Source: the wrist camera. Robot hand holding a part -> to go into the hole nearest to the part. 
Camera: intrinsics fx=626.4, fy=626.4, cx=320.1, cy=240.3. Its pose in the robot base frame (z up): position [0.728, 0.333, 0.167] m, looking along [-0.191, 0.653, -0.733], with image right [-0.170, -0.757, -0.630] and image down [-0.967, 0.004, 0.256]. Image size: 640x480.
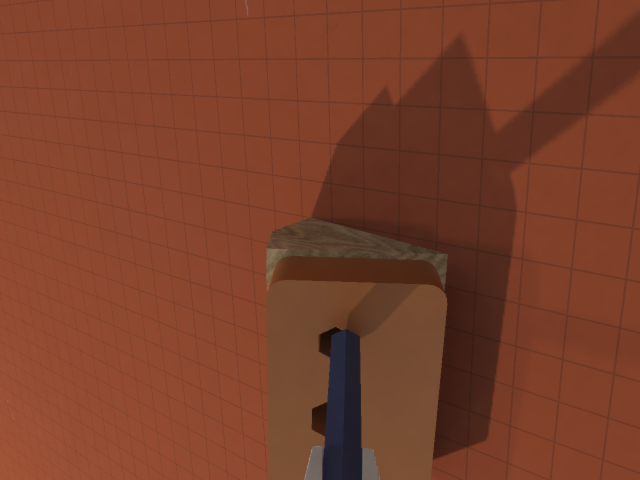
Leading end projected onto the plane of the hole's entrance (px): [345, 339]
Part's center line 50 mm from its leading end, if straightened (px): [344, 455]
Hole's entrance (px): [335, 343]
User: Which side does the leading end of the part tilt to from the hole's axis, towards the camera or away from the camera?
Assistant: Towards
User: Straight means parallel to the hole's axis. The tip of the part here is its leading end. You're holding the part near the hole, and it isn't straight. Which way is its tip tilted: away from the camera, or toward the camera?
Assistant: toward
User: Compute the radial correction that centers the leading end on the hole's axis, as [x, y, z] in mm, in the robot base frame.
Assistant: [-0.8, 2.6, 1.8]
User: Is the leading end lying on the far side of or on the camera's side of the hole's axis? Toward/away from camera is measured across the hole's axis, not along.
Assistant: Camera's side
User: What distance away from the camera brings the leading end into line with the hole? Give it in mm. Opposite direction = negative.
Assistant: 1.4
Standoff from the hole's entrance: 1.8 mm
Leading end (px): [345, 342]
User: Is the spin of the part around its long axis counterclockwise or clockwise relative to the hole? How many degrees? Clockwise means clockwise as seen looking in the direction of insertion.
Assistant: 0 deg
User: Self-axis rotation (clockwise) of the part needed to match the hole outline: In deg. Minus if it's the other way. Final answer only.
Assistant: 0
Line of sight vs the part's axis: 31 deg
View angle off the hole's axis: 29 deg
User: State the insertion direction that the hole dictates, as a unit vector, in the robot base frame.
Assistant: [0.14, 0.58, -0.80]
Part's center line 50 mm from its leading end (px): [342, 463]
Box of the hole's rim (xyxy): [319, 327, 351, 359]
